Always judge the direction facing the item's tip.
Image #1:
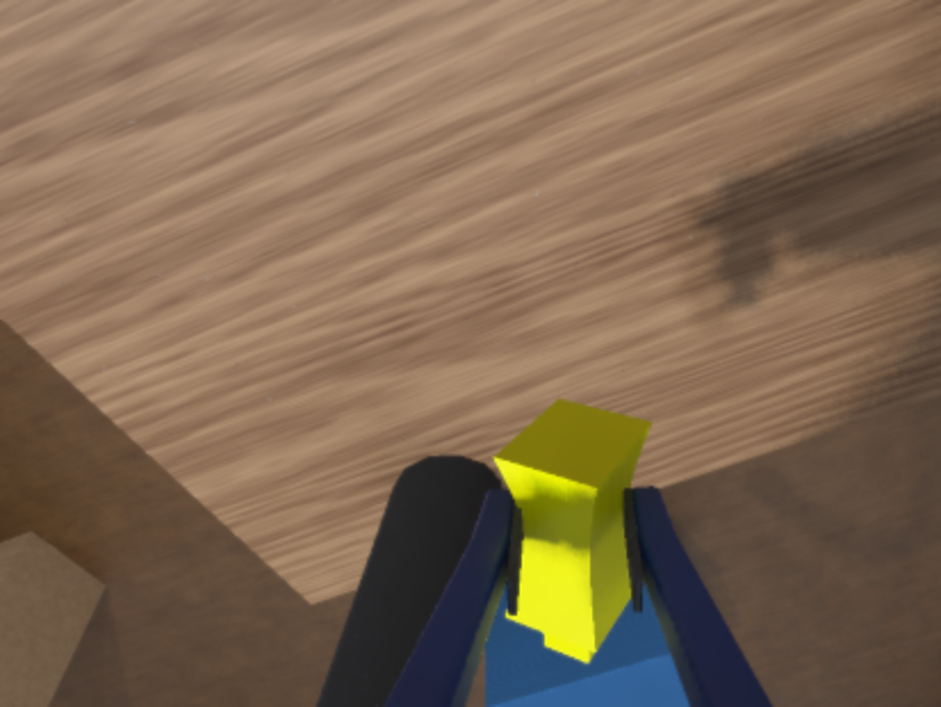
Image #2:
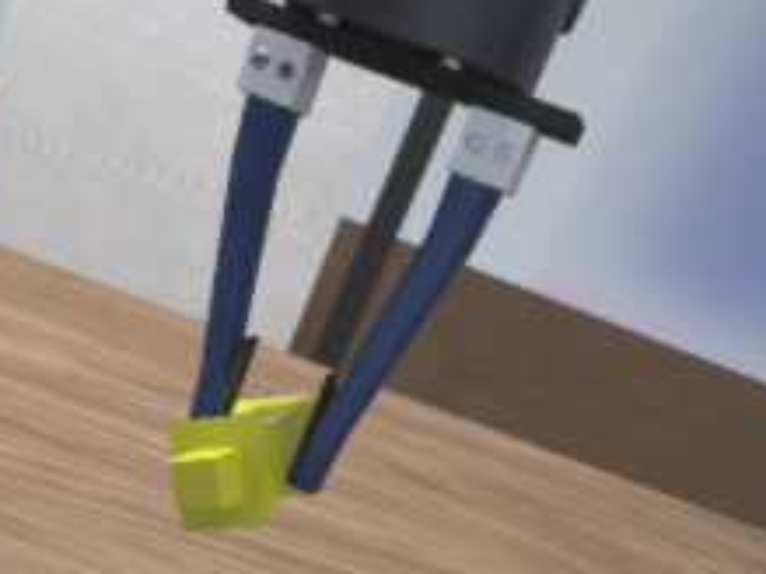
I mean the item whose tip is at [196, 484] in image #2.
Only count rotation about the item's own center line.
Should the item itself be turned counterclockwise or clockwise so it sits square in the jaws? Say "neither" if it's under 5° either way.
clockwise

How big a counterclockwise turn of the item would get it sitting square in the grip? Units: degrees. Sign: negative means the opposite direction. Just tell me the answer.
-28.5

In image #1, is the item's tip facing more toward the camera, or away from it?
away
